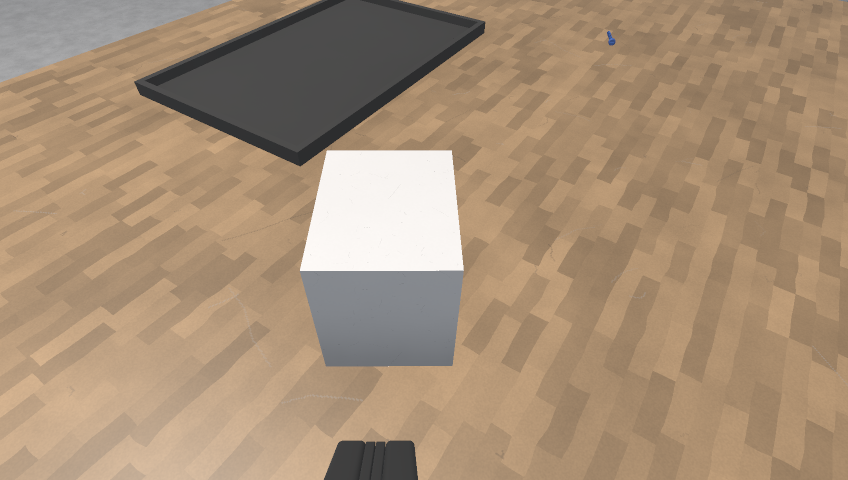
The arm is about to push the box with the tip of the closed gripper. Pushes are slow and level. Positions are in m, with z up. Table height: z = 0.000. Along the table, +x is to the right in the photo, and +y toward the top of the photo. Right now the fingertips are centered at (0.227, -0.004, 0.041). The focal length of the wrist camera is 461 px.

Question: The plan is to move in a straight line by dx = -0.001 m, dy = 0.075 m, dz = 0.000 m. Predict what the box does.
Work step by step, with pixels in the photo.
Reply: The push goes from (376, 466) to (387, 250).
In the photo, it goes mostly up.
The center of mass is at (389, 257). Projected to the push's height, it's at (388, 236).
The push's line passes through the center of mass.
Pushing up, through the center of mass, slides it with almost no turn.
Answer: It slides along with almost no turn.
